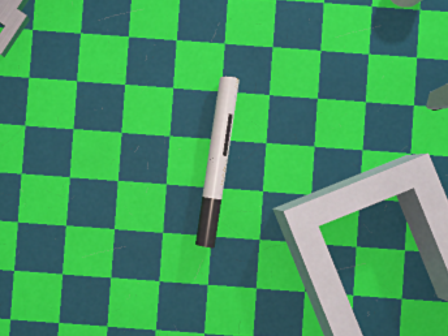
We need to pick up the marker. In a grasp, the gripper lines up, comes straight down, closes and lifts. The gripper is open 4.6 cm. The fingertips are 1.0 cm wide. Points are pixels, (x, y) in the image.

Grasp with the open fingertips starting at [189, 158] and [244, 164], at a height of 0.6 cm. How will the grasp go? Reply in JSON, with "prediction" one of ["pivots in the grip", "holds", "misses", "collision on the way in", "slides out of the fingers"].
{"prediction": "holds"}
